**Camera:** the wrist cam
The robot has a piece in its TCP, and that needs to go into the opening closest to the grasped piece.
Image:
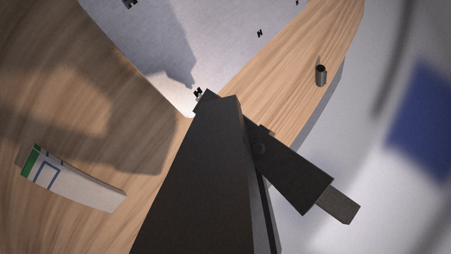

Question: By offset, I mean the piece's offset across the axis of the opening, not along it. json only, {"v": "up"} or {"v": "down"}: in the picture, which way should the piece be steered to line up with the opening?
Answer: {"v": "up"}
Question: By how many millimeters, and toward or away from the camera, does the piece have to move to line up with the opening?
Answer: 1.3 mm away from the camera.
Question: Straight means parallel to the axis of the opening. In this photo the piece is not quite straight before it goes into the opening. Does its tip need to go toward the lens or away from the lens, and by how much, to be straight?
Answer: Toward the lens, 7.0°
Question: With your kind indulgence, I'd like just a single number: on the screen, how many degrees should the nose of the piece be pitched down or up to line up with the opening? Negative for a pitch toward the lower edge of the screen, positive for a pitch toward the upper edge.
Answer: -3.4°
